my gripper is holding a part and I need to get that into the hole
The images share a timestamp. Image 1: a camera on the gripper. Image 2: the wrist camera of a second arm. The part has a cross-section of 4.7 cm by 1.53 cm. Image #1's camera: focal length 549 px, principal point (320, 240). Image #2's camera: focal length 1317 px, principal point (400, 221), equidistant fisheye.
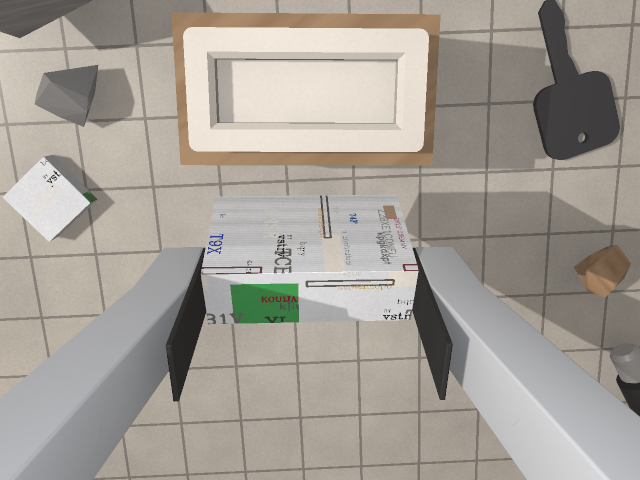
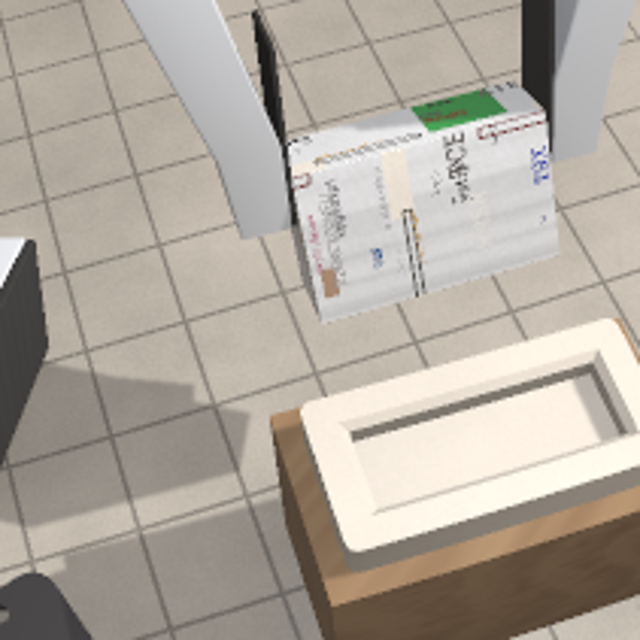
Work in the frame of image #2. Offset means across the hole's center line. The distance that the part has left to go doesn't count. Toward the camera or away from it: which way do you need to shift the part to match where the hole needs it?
Toward
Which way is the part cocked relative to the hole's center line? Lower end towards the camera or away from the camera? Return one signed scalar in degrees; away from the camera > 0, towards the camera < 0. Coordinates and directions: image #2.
-20.6
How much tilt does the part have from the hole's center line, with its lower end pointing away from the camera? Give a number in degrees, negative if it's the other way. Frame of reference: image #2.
-20.6
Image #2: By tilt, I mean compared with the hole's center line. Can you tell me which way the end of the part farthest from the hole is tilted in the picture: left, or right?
Left
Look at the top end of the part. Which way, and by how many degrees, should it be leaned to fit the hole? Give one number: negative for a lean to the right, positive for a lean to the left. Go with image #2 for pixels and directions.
-10.8°
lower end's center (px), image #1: (306, 219)
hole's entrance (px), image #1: (306, 91)
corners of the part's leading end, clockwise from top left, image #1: (215, 196), (396, 194), (391, 240), (221, 243)
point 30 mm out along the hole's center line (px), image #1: (306, 89)
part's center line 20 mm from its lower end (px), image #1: (309, 267)
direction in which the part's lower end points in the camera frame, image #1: [-0.05, -0.61, 0.79]
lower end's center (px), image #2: (430, 269)
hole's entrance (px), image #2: (489, 429)
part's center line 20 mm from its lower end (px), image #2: (416, 177)
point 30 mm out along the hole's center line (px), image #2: (502, 337)
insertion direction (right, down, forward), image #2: [-0.01, 0.62, 0.78]
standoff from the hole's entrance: 6.0 mm
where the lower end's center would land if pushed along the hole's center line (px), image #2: (429, 288)
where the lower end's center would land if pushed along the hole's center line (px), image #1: (306, 214)
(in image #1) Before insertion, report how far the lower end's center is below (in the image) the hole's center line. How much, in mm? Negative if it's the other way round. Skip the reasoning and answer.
33.1
